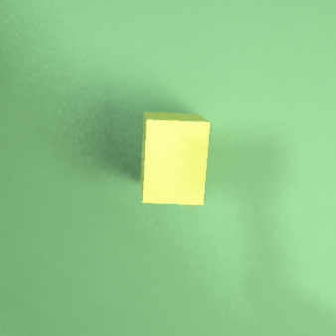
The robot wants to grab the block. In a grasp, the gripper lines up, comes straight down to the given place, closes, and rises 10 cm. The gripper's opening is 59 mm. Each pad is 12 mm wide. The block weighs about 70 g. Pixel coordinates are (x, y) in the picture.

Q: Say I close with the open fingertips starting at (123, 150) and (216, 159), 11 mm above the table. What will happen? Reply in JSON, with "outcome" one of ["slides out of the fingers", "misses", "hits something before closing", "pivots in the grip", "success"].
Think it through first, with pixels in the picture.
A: Way in: clear.
The fingers overlap it by 37 mm from their tips.
Width at the pads: 34 mm
Once gripped, the pads press on it head-on.
Weight: about 70 g
Center of mass: (171, 155), 2 mm horizontally from the middle of where it's gripped
The pads can hold that.
Answer: {"outcome": "success"}
